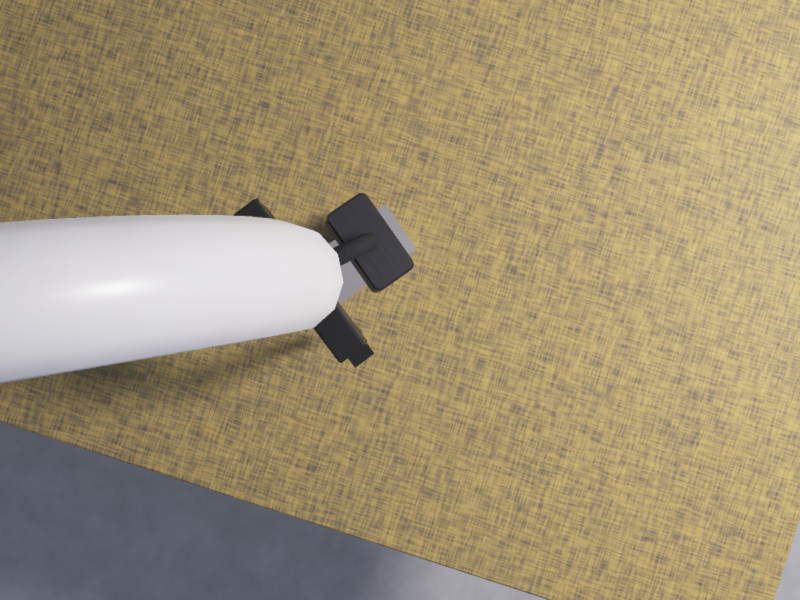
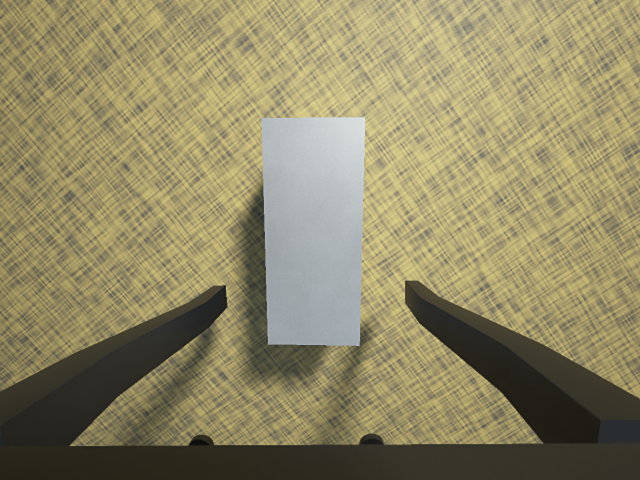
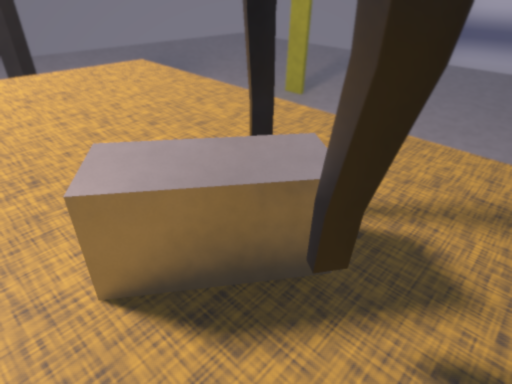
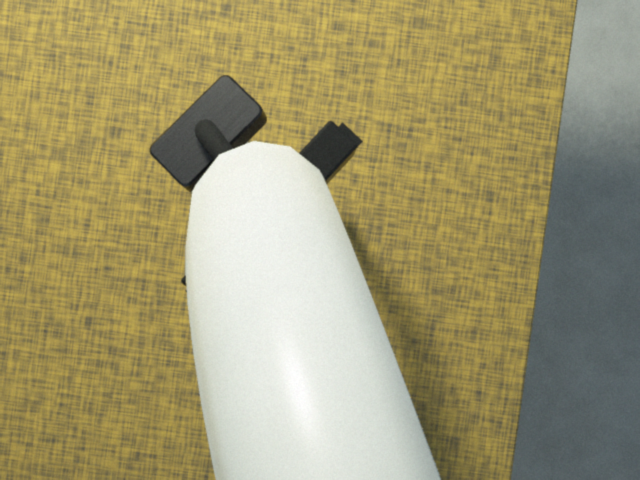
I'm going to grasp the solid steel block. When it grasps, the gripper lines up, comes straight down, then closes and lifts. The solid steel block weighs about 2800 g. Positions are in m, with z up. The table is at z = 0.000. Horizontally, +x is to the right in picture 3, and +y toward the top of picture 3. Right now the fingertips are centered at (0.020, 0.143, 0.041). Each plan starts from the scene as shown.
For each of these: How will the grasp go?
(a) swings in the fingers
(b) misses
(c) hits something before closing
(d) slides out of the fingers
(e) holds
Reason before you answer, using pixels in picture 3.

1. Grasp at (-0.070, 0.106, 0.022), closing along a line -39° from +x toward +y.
Open fingertips: (40, 214) and (166, 325)
Their height above the table: 0.022 m
Way in: clear.
The fingers overlap it by 0.037 m from their tips.
They meet a corner or a slope.
That's too steep for friction to hold.
Answer: d

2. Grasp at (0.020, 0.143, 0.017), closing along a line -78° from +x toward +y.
Open fingertips: (260, 176) and (315, 298)
Their height above the table: 0.017 m
Way in: clear.
The fingers overlap it by 0.043 m from their tips.
Width at the pads: 0.050 m
Once gripped, the pads press on it head-on.
Weight: about 2800 g
Center of mass: (215, 209), 0.037 m horizontally from the middle of where it's gripped
That's more twist than the pads can resist.
Answer: a
